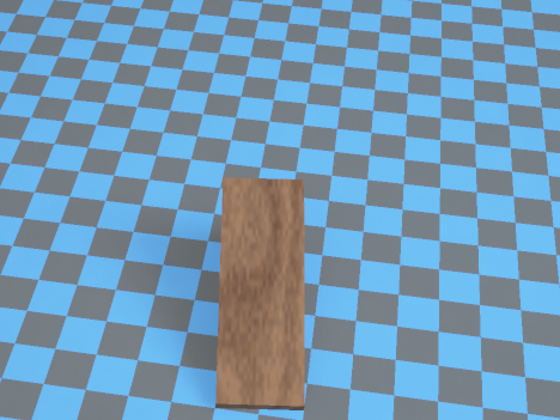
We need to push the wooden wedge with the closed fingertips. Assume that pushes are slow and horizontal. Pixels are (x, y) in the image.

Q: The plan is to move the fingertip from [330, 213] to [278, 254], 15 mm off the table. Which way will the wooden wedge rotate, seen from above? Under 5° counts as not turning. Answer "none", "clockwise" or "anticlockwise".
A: anticlockwise
